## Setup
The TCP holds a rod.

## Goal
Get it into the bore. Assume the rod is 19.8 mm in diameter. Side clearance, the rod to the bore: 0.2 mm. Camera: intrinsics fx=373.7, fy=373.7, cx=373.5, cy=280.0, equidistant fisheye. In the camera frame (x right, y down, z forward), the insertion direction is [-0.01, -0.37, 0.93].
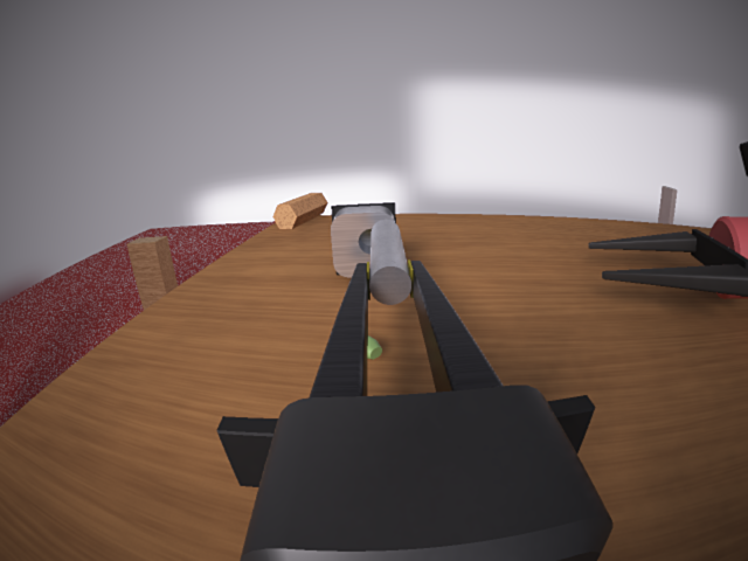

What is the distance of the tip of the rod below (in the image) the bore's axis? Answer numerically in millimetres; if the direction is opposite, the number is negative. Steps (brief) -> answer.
Tip at (385, 233), bore at (371, 241)
Gap along the axis ≈ 20.4 mm
Pushed straight in, it lands at (384, 226)
Its miss has a component of 15.4 px toward the top of the picture
Scale that way ≈ 1.29 px/mm
Offset = 15.4 / 1.29 = 11.9 mm
Final answer: -11.9
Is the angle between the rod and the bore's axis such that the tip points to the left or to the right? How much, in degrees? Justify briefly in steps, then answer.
Tip at (385, 233)
50 mm back along its center line: (387, 257)
If it were straight, that would be at (388, 255)
The difference has a component of 0.9 px to the left
At about 1.77 px/mm, that's 0.9 / 1.77 = 0.5 mm
Its tail end leans asin(0.5 / 50) = 1° that way, so its tip points to the right
Final answer: right, 1°
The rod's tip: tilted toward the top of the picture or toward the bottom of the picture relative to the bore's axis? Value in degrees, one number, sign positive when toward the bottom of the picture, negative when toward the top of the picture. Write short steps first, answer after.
Tip at (385, 233)
50 mm back along its center line: (387, 257)
If it were straight, that would be at (388, 255)
The difference has a component of 2.0 px toward the bottom of the picture
At about 1.68 px/mm, that's 2.0 / 1.68 = 1.2 mm
Its tail end leans asin(1.2 / 50) = 1° that way, so its tip points toward the top of the picture
Final answer: -1
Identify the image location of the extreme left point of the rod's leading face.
(371, 233)
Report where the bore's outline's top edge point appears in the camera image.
(371, 228)
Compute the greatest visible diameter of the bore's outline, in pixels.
27 px
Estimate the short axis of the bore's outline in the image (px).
25 px
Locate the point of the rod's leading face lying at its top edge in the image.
(385, 219)
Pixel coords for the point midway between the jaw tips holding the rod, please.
(389, 274)
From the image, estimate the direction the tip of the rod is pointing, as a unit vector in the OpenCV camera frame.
[0.00, -0.39, 0.92]
